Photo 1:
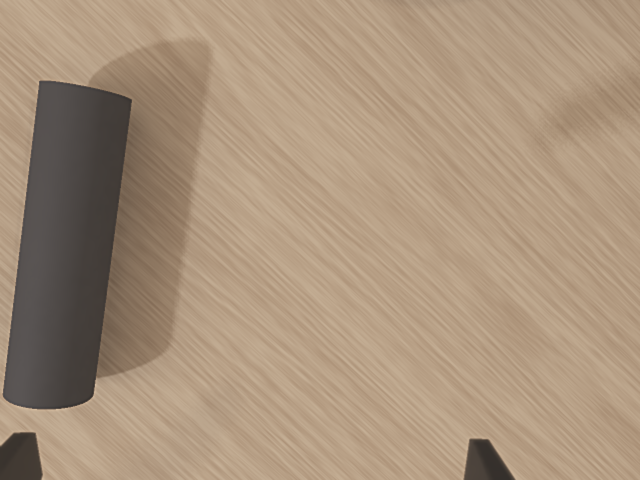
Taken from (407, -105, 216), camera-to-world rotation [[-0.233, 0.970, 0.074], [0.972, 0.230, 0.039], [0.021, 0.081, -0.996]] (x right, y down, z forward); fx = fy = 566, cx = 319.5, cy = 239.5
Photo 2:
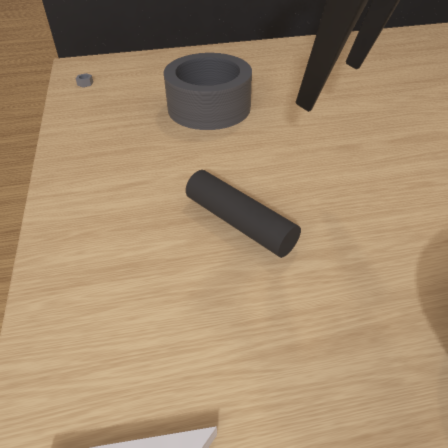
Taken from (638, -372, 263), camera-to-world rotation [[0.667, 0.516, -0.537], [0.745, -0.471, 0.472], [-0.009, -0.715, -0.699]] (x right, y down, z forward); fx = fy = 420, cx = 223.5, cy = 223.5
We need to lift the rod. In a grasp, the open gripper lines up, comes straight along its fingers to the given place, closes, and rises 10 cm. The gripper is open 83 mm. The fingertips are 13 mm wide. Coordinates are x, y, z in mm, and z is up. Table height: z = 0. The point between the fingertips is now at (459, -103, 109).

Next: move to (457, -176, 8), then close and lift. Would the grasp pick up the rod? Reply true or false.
true

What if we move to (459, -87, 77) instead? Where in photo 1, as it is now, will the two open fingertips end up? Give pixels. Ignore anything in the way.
(163, 409) and (491, 414)

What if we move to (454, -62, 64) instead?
(270, 395) and (569, 400)
